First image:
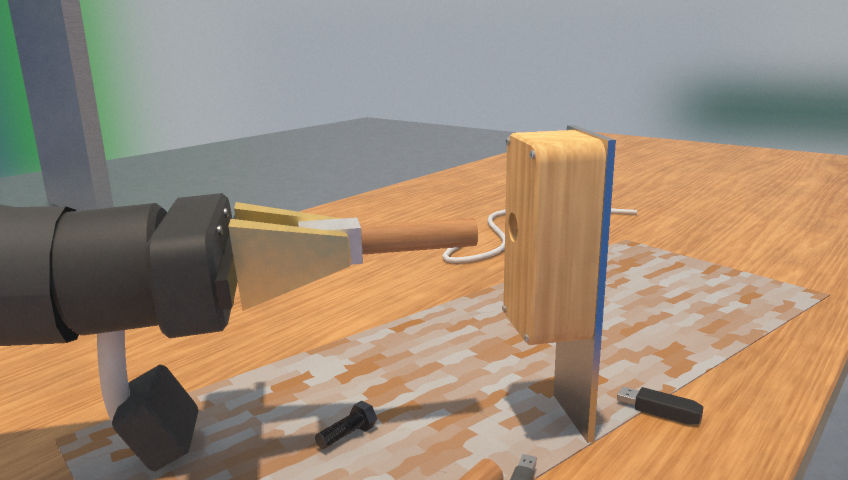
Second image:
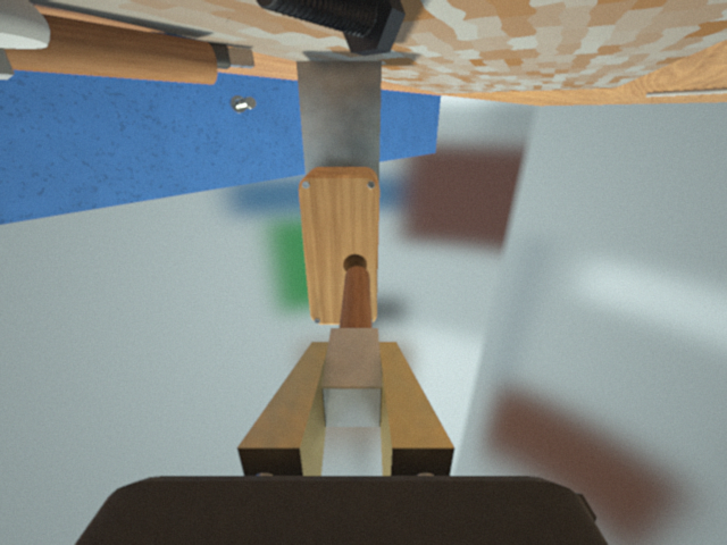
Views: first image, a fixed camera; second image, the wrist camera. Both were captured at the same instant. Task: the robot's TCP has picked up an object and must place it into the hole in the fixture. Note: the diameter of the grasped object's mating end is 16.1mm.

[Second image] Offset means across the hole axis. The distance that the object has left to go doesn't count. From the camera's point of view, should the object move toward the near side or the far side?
Toward the far side.
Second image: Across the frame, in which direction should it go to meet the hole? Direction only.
left
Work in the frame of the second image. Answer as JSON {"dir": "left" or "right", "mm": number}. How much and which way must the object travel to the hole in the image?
{"dir": "left", "mm": 1.9}
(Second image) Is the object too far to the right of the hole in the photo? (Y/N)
Y
